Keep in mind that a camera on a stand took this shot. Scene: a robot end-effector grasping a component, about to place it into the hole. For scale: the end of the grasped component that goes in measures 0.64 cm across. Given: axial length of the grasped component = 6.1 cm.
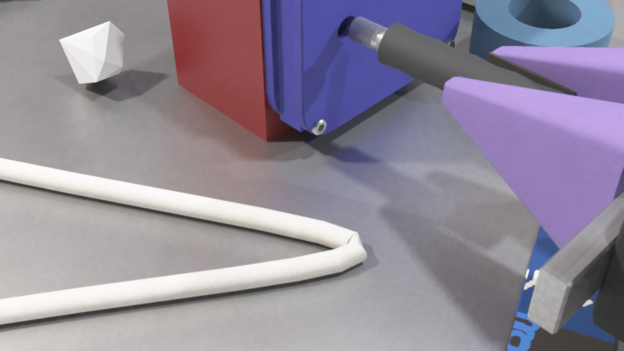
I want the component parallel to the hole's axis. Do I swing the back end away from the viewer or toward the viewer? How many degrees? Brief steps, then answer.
Tip at (355, 28)
30 mm back along its center line: (453, 71)
If it were straight, that would be at (447, 74)
The difference has a component of 3.8 px away from the viewer
At about 1.94 px/mm, that's 3.8 / 1.94 = 2.0 mm
Its back end leans asin(2.0 / 30) = 4° that way, so its tip points toward the viewer
=> 4° toward

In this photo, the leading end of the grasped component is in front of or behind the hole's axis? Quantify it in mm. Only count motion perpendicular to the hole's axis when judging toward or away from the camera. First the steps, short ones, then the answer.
Tip at (355, 28), hole at (347, 29)
Gap along the axis ≈ 2.9 mm
Pushed straight in, it lands at (347, 24)
Its miss has a component of 1.9 px toward the viewer
Scale that way ≈ 2.23 px/mm
Offset = 1.9 / 2.23 = 0.9 mm
=> 0.9 mm in front
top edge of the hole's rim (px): (353, 16)
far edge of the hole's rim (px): (354, 32)
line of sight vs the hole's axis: 55°
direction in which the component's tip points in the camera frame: [-0.76, -0.43, 0.49]
